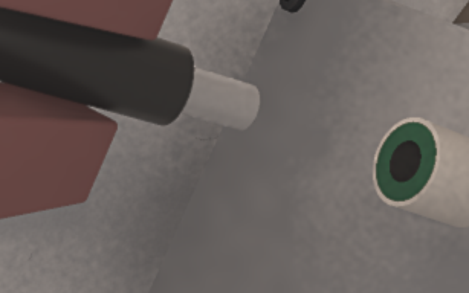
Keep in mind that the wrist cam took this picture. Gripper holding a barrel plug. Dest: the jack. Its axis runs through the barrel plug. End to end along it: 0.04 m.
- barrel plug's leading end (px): (251,109)
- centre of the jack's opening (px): (405,161)
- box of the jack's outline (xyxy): [389, 140, 421, 182]
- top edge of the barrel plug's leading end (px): (256,93)
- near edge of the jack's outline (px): (419,166)
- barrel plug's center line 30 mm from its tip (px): (14,38)
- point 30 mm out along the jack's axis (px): (222,94)
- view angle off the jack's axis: 48°
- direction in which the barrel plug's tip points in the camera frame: [0.83, 0.24, 0.50]
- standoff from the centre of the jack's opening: 27.0 mm
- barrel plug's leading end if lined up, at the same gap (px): (242,102)
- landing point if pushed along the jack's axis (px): (415,168)
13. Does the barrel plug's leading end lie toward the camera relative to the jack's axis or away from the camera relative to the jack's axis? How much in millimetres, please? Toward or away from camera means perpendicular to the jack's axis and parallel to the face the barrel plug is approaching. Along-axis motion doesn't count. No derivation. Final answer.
toward, 2.2 mm
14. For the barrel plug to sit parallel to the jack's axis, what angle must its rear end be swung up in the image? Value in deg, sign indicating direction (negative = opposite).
3
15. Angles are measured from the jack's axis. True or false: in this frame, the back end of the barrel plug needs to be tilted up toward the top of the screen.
True
